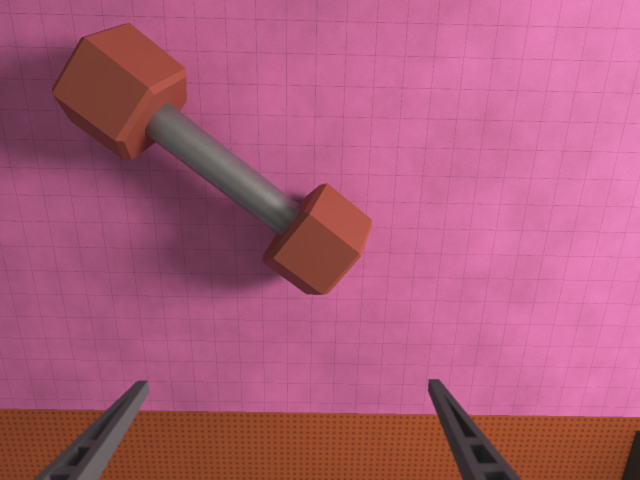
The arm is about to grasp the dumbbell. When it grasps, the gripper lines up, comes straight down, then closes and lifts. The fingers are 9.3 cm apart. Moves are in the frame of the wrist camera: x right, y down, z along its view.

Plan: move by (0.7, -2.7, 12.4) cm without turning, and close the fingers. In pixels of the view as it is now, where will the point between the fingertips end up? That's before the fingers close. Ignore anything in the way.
(314, 272)

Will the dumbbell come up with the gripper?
No
